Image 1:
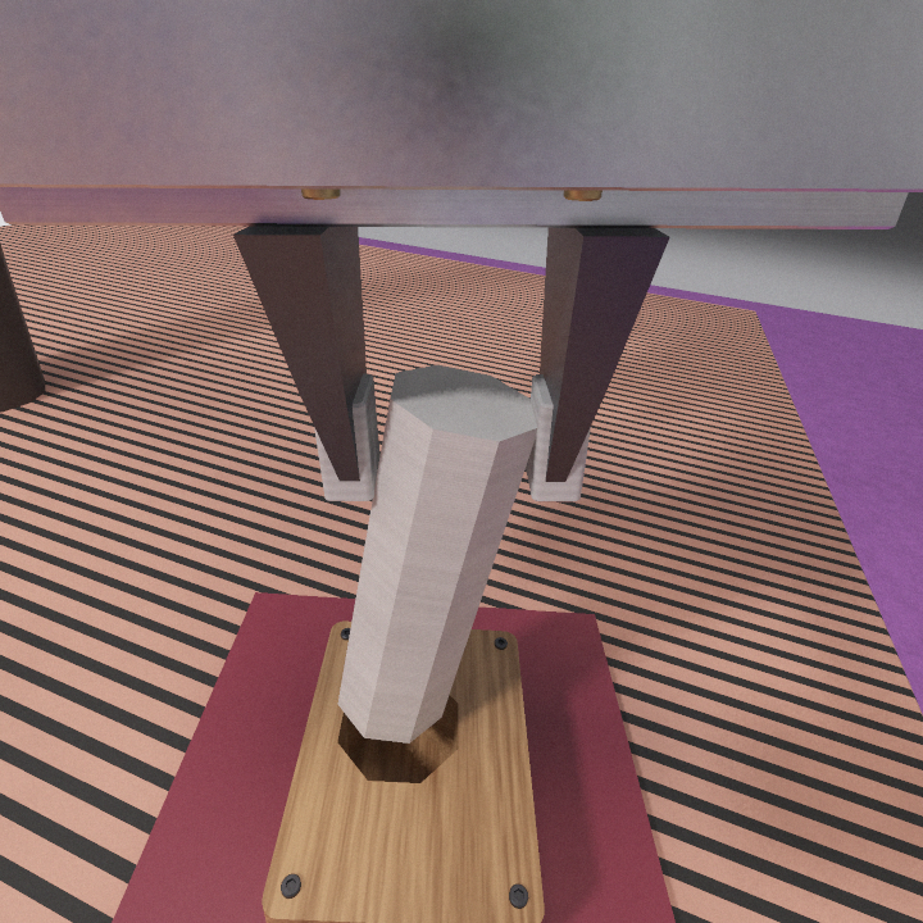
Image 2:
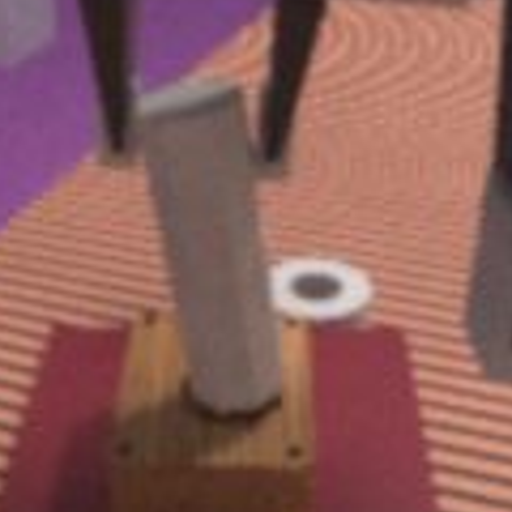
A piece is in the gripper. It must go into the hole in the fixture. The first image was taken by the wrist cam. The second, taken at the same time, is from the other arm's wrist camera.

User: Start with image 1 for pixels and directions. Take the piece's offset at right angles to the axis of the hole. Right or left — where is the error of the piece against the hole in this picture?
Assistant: Left

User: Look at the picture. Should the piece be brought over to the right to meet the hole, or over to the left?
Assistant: right

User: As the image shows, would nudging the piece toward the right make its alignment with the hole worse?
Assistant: No

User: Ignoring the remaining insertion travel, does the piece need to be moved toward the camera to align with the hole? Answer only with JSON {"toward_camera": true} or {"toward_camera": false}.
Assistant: {"toward_camera": true}

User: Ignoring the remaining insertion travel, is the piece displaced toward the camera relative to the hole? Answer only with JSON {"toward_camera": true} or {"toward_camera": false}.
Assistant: {"toward_camera": false}

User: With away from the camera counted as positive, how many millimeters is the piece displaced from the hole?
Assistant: 4.1 mm

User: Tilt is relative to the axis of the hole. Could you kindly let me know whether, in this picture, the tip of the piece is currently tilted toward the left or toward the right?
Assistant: The tip is tilted toward the left.

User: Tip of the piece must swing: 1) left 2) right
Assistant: 2

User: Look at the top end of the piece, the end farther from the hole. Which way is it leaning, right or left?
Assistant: Right
